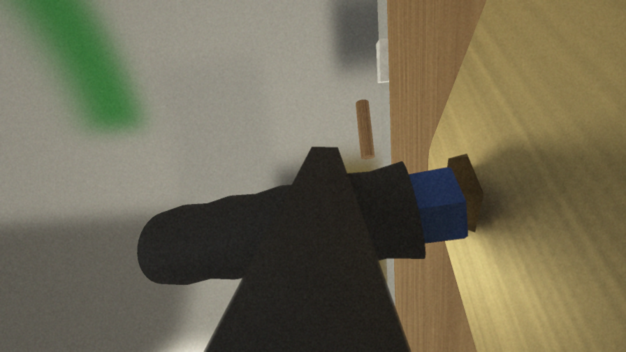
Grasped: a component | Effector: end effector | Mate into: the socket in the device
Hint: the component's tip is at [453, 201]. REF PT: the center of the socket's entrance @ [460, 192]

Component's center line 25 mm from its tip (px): [312, 223]
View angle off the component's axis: 76 degrees
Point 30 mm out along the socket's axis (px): [289, 203]
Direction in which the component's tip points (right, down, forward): [0.95, -0.19, -0.24]
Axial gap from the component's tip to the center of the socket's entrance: 2 mm
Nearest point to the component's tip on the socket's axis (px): [450, 192]
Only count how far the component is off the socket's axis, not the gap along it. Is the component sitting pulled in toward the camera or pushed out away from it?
Pulled in toward the camera, 1 mm.
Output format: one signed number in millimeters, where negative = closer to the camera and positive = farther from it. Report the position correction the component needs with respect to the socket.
1
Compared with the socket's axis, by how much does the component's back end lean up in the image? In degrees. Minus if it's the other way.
-6
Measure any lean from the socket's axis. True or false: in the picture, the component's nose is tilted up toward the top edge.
True
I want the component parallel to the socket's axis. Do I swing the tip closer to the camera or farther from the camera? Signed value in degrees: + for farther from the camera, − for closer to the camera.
7
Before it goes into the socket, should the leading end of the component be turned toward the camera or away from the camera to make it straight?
away
